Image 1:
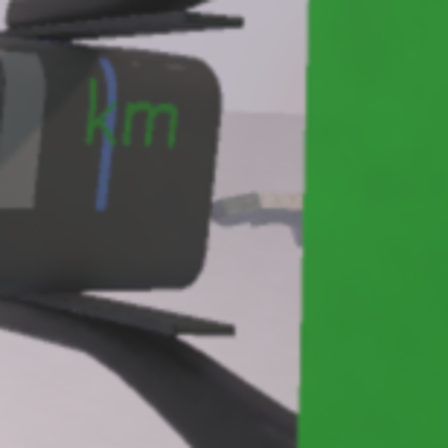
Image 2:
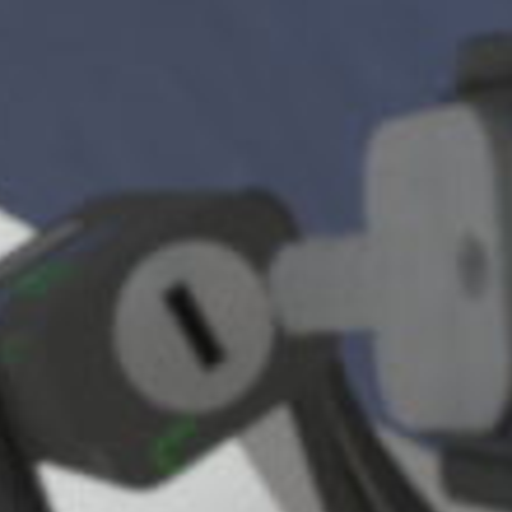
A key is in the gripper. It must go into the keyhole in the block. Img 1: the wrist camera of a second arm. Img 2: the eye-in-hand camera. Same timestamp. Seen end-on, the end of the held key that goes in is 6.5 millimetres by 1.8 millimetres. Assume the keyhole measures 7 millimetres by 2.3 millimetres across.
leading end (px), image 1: (216, 209)
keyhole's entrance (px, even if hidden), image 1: (151, 172)
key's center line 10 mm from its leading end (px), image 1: (281, 210)
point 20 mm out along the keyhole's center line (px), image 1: (297, 177)
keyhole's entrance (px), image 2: (194, 326)
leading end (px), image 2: (280, 286)
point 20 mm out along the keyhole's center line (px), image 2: (301, 340)
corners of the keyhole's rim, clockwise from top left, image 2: (159, 294), (184, 277), (229, 358), (204, 375)
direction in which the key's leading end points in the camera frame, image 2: [-0.34, 0.16, 0.93]
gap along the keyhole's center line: 11 mm
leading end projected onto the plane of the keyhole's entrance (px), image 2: (225, 281)
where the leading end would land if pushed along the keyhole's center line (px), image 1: (137, 208)

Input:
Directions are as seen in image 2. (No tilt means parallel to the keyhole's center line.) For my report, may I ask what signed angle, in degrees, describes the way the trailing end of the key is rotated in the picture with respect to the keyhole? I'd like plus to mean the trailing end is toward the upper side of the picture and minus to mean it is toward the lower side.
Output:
+3.7°

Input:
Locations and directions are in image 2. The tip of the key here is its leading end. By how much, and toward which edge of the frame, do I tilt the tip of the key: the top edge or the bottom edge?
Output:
3.7° toward the top edge

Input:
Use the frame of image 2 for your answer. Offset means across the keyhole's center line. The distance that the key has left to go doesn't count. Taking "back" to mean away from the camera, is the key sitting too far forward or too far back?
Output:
too far back

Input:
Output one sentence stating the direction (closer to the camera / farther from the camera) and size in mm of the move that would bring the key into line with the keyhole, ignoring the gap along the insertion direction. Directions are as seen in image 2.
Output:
Move it 2 mm closer to the camera.

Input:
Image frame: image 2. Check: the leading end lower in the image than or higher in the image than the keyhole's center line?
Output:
higher

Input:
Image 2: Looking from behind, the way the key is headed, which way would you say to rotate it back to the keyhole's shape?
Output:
Counterclockwise.

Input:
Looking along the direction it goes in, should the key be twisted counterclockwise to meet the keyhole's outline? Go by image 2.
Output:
Yes.

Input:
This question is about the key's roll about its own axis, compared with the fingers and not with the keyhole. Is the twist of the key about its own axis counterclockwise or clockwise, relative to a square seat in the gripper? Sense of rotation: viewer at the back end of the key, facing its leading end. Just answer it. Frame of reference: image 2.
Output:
counterclockwise

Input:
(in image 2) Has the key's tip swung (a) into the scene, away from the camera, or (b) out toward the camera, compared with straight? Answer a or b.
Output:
a

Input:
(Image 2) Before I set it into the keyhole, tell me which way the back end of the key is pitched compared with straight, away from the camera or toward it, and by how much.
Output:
Toward the camera by 2.5°
